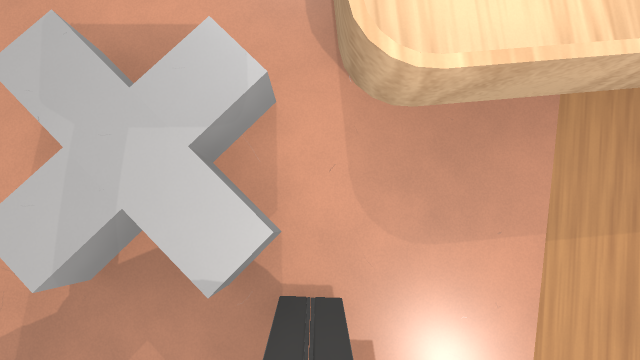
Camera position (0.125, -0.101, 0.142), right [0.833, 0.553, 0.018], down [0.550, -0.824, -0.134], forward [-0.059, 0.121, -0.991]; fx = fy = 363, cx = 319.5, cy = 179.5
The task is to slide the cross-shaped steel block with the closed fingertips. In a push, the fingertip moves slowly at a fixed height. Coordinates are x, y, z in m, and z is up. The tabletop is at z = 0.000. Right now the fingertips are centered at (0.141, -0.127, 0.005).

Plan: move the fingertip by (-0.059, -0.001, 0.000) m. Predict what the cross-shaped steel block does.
It slides, and turns clockwise by about 15° (seen from above).
